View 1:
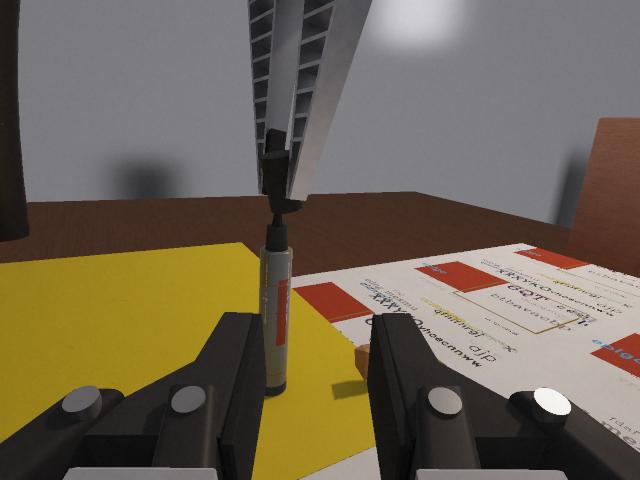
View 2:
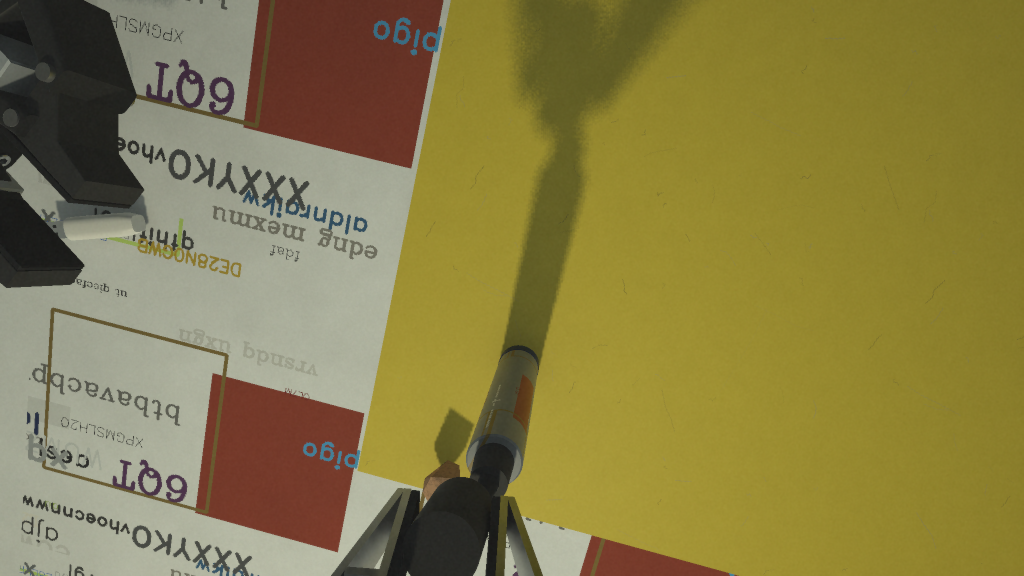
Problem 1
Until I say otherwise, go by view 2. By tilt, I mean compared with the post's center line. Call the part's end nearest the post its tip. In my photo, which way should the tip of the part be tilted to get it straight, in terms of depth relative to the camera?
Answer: Toward the camera
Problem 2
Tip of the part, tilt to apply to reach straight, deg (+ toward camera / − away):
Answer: 15°
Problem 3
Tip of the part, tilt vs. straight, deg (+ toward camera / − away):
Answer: -15°
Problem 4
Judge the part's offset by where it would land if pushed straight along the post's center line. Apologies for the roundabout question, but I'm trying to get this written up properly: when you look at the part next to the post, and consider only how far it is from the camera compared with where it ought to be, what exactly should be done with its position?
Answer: Move it closer to the camera
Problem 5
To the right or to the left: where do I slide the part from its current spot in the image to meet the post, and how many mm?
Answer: To the right, 5.3 mm
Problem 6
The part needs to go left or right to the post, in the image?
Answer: Right
